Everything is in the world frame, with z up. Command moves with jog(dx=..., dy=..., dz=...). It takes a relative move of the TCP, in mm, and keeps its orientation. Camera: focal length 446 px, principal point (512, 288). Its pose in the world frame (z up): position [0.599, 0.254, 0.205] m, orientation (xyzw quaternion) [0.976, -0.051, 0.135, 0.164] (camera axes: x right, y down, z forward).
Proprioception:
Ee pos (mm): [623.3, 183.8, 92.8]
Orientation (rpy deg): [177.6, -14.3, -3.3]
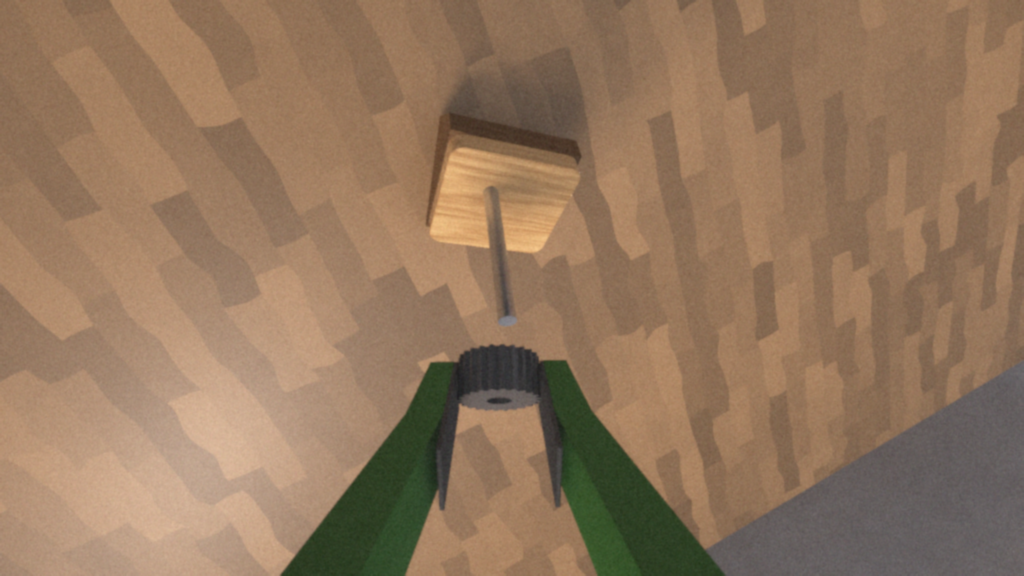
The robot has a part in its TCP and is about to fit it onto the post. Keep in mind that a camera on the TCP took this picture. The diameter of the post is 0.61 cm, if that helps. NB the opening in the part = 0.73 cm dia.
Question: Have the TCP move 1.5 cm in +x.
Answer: jog(dx=15.0, dy=0.0, dz=0.0)
